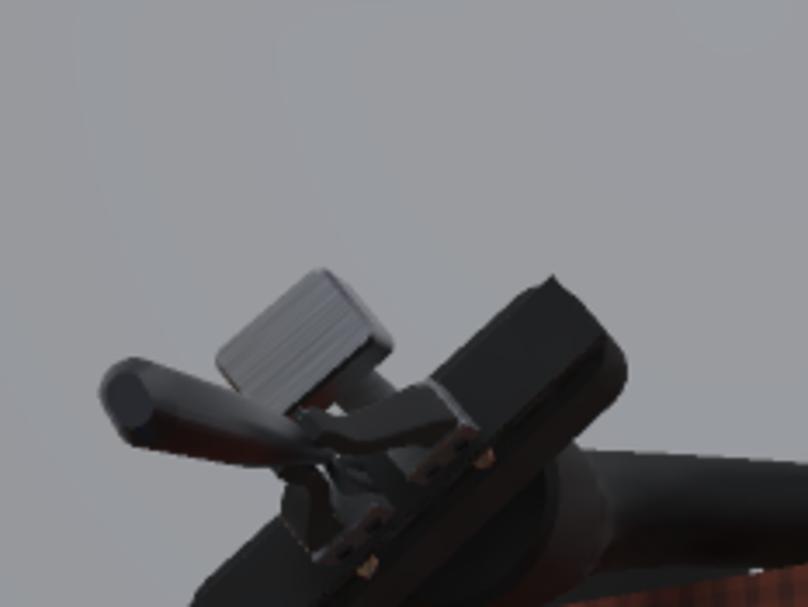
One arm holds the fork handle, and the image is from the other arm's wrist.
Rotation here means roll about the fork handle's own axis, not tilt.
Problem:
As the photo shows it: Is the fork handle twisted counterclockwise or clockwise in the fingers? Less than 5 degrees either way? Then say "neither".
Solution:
Clockwise
